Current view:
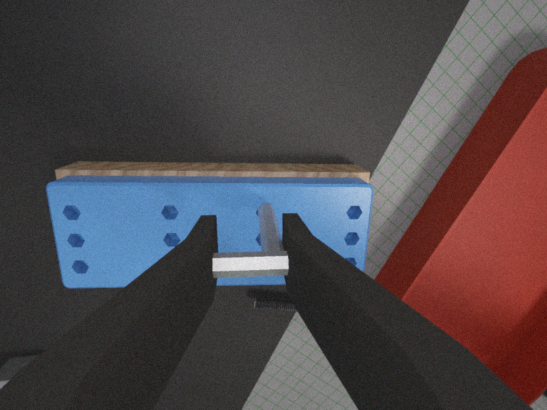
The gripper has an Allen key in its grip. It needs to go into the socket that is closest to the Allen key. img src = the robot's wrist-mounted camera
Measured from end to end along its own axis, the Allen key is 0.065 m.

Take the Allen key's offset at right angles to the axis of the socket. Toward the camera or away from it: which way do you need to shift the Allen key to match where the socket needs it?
Away

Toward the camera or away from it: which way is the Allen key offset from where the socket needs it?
Toward

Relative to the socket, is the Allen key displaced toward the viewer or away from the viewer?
Toward the viewer

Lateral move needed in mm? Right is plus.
-1.3 mm

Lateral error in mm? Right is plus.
1.3 mm

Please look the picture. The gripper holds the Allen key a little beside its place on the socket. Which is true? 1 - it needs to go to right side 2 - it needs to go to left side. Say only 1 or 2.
2
